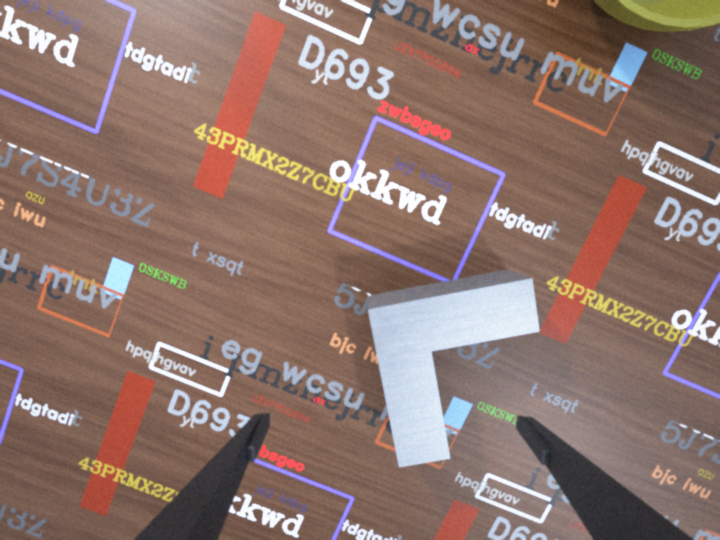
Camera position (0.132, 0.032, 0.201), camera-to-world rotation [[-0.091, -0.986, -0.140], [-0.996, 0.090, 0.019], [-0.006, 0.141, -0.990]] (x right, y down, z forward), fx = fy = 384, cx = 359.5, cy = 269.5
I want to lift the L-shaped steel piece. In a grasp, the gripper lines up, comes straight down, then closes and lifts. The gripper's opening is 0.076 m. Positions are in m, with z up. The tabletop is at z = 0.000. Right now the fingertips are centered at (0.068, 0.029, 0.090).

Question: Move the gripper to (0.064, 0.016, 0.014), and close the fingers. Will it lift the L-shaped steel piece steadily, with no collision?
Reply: Yes

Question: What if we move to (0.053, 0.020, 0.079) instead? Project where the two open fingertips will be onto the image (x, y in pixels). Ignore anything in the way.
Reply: (309, 442) and (531, 445)

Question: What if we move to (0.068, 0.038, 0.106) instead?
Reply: (221, 454) and (504, 457)
